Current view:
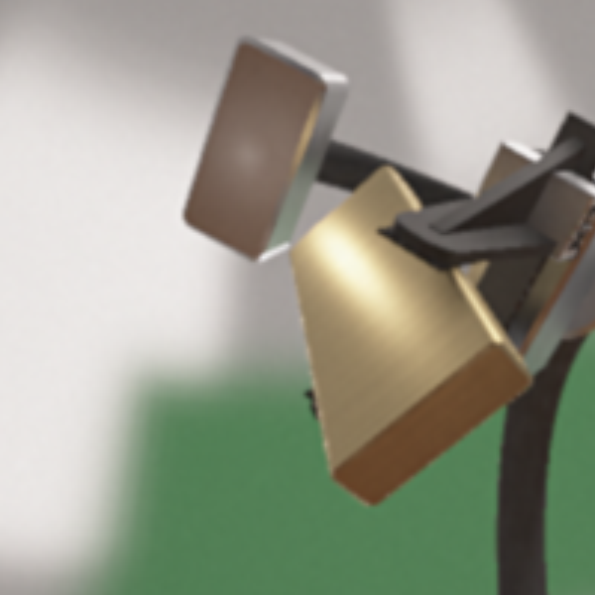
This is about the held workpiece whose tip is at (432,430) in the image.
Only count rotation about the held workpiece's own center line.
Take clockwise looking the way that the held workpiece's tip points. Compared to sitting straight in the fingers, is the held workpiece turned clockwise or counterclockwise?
counterclockwise
